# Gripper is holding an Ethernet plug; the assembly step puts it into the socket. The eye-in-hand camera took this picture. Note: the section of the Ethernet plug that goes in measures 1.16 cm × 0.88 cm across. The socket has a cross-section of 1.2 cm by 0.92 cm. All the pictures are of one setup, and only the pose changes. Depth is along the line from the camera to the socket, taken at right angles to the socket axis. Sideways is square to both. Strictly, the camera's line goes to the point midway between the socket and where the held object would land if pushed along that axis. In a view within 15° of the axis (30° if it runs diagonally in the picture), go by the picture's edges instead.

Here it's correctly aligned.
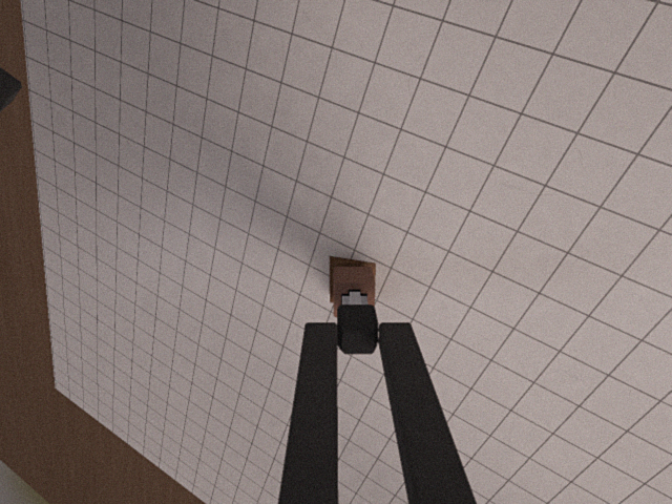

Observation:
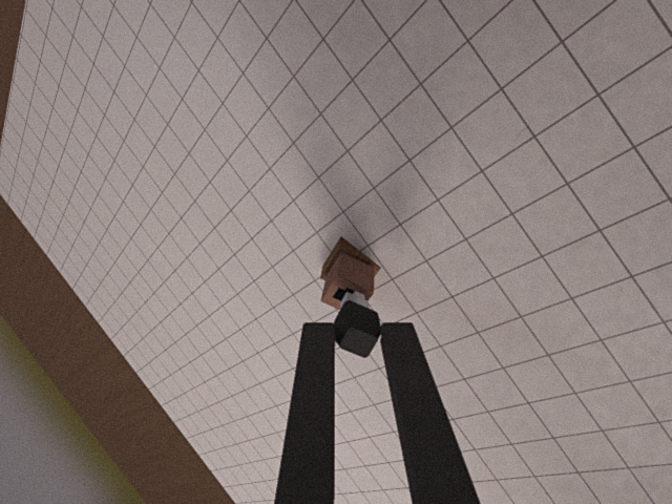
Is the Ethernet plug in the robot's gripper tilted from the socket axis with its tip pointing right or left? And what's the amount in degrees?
left, 6 deg
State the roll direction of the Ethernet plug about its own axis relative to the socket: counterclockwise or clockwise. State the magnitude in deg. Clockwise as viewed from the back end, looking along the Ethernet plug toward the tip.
counterclockwise, 1 deg
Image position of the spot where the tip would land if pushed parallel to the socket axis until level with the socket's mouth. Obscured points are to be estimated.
(354, 299)

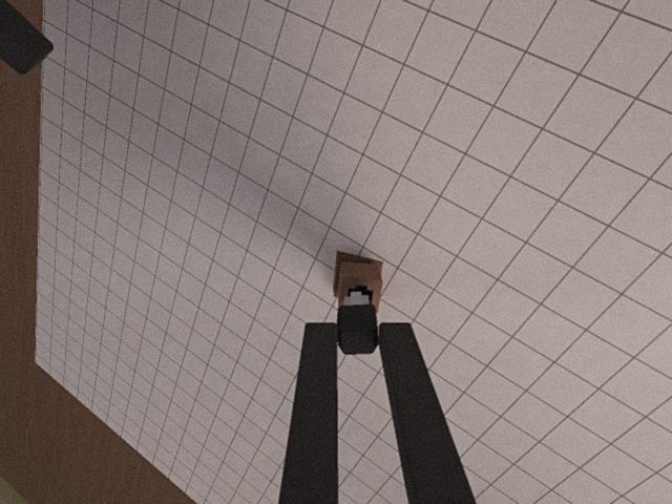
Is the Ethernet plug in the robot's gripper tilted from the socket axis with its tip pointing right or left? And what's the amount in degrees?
right, 2 deg
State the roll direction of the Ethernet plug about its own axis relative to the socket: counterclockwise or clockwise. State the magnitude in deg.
counterclockwise, 10 deg
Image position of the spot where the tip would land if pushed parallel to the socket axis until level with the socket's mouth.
(356, 298)

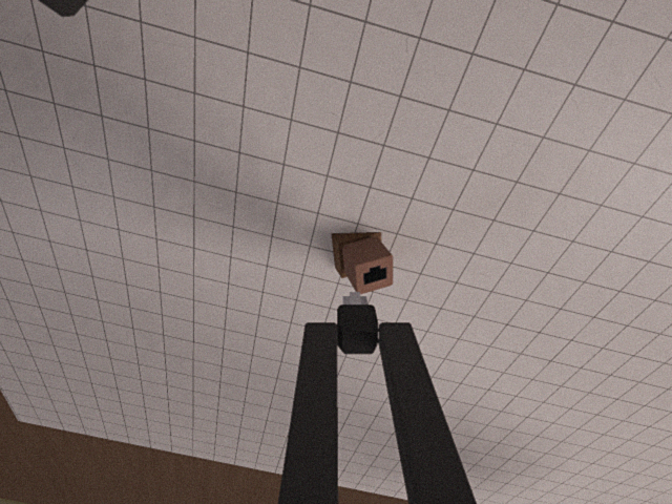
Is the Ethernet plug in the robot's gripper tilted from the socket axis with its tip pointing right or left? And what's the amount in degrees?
right, 10 deg
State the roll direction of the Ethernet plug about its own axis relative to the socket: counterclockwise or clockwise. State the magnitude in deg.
clockwise, 8 deg
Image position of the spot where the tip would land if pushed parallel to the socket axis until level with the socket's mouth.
(349, 292)
